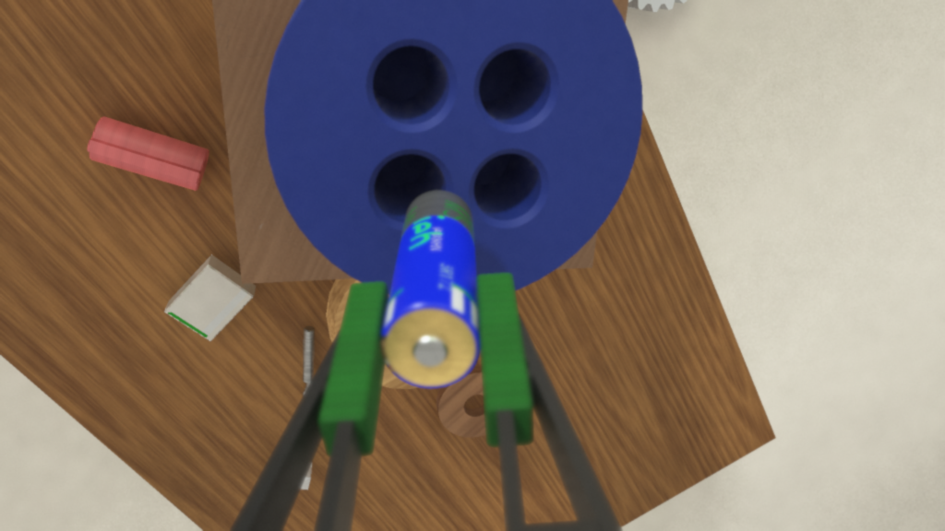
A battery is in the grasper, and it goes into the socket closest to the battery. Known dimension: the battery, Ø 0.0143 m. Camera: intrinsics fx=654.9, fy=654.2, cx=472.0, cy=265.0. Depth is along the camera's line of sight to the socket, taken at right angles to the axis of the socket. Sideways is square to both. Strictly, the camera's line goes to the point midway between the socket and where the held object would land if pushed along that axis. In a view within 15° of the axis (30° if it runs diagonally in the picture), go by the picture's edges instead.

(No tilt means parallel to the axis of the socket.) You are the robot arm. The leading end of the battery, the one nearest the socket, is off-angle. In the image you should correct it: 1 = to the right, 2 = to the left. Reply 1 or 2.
2

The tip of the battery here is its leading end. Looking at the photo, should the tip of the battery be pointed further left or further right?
It should be pointed further left.

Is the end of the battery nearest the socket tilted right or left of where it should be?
right

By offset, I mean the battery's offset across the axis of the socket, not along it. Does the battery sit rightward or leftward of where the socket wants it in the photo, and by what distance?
Rightward, 3 mm

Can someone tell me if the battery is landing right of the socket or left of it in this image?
It's landing right of it.

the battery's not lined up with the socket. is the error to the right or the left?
to the right

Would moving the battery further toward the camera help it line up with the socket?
Yes

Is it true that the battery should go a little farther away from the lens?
No
